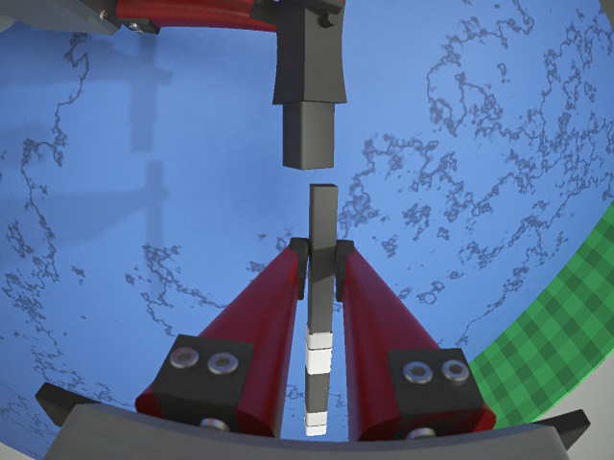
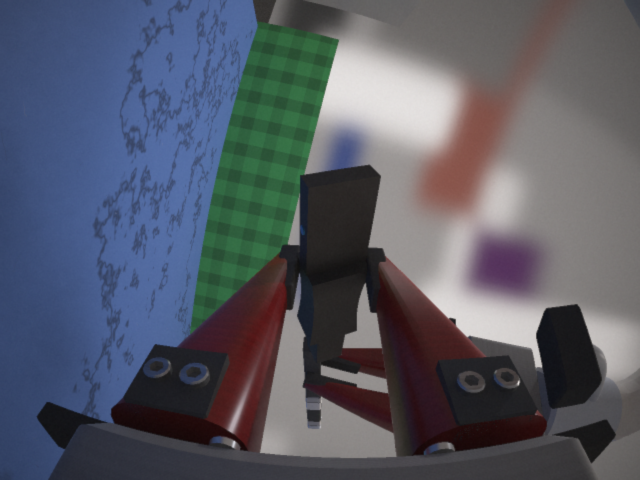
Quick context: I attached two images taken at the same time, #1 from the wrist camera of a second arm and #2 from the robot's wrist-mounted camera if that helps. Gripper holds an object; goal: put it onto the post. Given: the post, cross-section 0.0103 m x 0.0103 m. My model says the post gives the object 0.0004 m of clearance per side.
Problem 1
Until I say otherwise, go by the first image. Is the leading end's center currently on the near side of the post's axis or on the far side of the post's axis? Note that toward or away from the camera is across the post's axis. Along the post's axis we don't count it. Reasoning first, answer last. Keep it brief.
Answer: The first image: leading end at [307, 166], post at [323, 185]
The second image: leading end at [323, 348], post at [312, 344]
Let g be the gap along the axis, d the offset away from the first image's camera, and s the offset to the right in the first image
s ≈ -6.3 mm
In the first image it looks 6.9 mm out along the axis: 0.99 g + 0.13 d = 6.9
In the second image it looks 6.1 mm across the axis (right is positive): -0.97 d + 0.25 s = 6.1
Solving: g = 8.0 mm, d = -7.9 mm
Answer: near side
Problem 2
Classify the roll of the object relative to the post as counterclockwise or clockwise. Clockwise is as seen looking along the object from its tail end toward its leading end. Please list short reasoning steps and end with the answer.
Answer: Across its leading end, its midline runs from [291, 168] to [323, 165]
Matched to the post, that would run from [288, 167] to [326, 166]
So it's rolled about 24° counterclockwise
Answer: counterclockwise
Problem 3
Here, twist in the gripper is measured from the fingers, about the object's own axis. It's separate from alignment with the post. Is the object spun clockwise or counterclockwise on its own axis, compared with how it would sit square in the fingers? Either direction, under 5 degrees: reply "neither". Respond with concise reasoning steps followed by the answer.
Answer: Across its leading end, its midline runs from [291, 168] to [323, 165]
Square in the fingers, that would run from [288, 167] to [326, 166]
So it's rolled about 24° counterclockwise
Answer: counterclockwise
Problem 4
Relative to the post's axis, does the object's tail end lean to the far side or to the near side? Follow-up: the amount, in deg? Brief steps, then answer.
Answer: Leading end at [307, 166]
50 mm back along its center line: [308, 37]
If it were straight, that would be at [309, 38]
The difference has a component of 1.7 px to the near side
At about 0.79 px/mm, that's 1.7 / 0.79 = 2.2 mm
Its tail end leans asin(2.2 / 50) = 3° that way, so its leading end points to the far side
Answer: 3 degrees to the near side
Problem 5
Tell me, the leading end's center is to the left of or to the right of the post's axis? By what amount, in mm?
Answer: 6.3 mm left
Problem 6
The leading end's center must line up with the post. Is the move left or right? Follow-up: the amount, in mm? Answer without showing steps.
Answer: 6.3 mm right
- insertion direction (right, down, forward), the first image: [-0.01, 0.96, 0.27]
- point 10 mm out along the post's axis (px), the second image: [311, 334]
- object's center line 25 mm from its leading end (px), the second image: [326, 322]
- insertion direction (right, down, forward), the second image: [0.00, 0.76, 0.65]
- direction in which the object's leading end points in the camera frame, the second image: [-0.04, 0.75, 0.66]
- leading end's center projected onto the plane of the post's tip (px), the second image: [323, 355]
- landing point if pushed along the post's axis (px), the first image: [307, 187]
